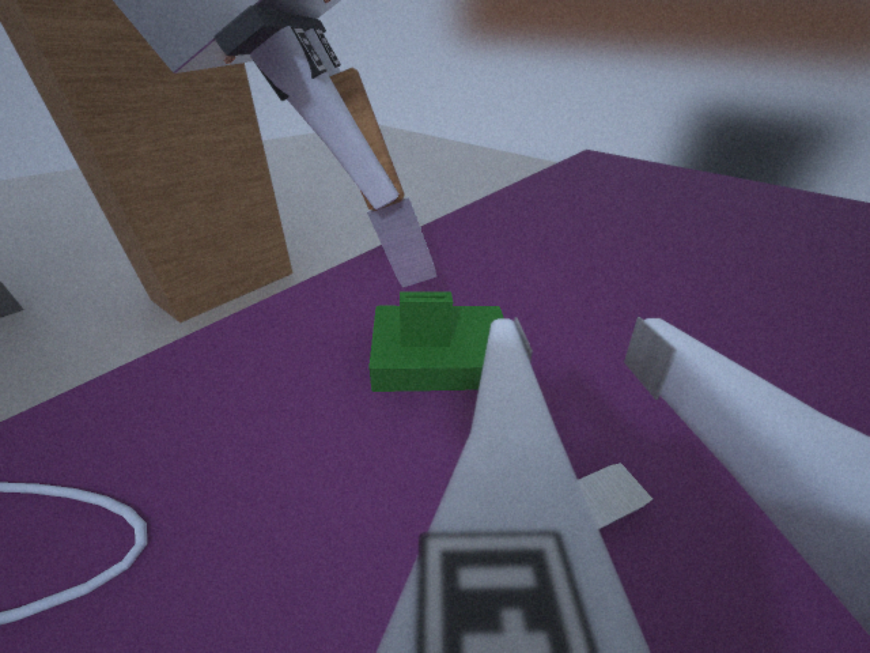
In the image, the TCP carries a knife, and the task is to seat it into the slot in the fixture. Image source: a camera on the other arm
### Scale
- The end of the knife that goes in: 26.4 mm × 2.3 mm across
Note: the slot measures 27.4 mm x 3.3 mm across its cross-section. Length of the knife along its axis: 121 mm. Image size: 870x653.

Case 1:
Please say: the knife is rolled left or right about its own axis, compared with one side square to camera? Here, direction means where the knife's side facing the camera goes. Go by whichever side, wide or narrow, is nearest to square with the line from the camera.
left
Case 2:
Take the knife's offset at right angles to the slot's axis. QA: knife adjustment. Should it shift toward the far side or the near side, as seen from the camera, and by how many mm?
Near side, 3 mm
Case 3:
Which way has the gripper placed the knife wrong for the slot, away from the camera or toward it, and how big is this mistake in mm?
Away from the camera, 3 mm.
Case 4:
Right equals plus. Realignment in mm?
5 mm
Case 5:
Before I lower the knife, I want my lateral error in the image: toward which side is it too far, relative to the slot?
The left.
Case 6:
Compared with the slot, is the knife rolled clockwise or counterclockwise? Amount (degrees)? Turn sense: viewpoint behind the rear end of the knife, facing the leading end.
0°
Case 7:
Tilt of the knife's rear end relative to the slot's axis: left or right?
left
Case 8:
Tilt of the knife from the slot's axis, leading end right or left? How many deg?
21° right
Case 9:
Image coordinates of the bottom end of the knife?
x=419, y=281
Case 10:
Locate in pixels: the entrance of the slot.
x=426, y=296
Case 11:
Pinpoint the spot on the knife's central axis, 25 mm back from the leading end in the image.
x=406, y=249
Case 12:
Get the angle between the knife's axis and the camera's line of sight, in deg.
61
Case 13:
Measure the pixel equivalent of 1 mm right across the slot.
1.4
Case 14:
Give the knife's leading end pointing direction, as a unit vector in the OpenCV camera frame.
[0.30, 0.73, 0.62]
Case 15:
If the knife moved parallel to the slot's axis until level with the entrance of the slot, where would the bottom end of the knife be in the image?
x=419, y=294
